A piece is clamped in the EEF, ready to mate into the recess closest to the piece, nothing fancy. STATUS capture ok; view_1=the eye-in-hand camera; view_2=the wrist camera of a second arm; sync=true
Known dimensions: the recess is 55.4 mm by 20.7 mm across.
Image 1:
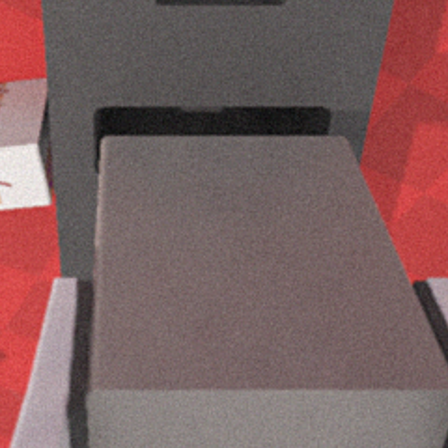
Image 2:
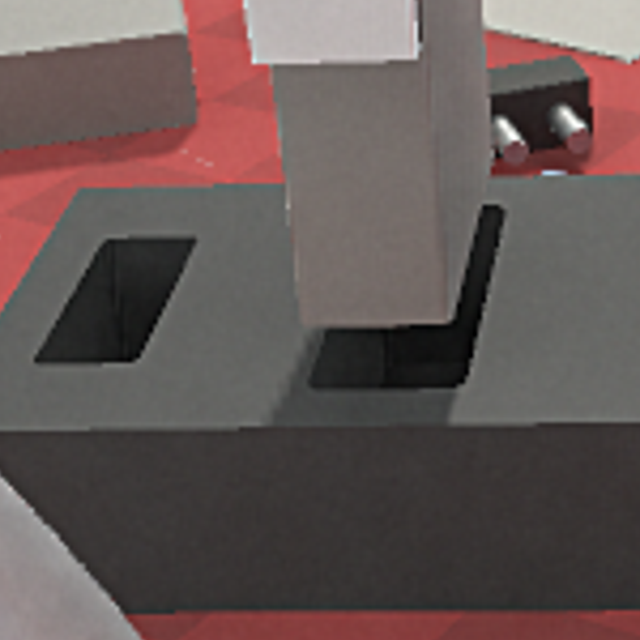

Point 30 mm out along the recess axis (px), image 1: (226, 238)
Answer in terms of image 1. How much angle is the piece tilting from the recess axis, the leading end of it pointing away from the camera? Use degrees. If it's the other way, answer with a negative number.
0
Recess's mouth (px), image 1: (210, 142)
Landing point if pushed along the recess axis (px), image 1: (217, 143)
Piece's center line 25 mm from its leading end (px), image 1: (237, 257)
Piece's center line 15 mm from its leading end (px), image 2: (394, 131)
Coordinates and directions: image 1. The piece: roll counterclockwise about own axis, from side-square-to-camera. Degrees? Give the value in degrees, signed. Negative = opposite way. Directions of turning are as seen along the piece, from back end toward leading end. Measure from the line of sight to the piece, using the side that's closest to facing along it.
-11
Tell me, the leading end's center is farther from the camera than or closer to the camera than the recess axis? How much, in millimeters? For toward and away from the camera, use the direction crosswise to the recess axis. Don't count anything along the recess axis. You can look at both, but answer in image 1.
1 mm farther
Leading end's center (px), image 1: (222, 170)
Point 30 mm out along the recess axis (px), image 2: (393, 89)
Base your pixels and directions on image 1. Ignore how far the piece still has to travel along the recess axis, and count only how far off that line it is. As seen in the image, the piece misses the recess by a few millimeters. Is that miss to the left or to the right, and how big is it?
To the right, 2 mm
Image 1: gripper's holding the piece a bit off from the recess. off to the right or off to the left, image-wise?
to the right
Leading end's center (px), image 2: (404, 233)
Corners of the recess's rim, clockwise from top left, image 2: (369, 208), (507, 204), (465, 388), (304, 391)
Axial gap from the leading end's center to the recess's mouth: 10 mm
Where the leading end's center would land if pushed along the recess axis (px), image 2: (410, 296)
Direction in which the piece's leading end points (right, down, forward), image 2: [0.07, 0.91, 0.40]
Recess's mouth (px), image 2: (413, 291)
